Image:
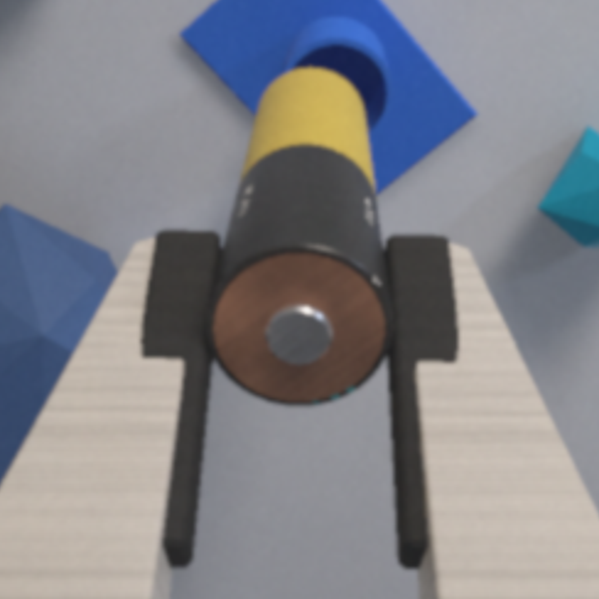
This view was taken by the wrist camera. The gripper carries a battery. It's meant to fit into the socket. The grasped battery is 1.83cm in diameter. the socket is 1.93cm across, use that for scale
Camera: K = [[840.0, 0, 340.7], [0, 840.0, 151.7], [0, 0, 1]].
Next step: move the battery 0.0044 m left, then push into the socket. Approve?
No. That move goes the wrong way. Swing the battery's tail end 2° toward the top of the picture, pivoting on its tip. Move the battery 0.0044 m right. Then slide it straight in.
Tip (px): (310, 119)
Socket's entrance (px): (336, 94)
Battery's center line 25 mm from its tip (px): (307, 175)
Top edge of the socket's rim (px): (336, 44)
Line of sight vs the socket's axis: 14°
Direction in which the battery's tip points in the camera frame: [-0.02, -0.35, 0.94]

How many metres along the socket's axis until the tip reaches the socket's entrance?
Unclear when looking along the axis: probably 0.0110 to 0.0280 m. A look from the side would settle it.
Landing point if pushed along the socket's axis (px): (313, 93)
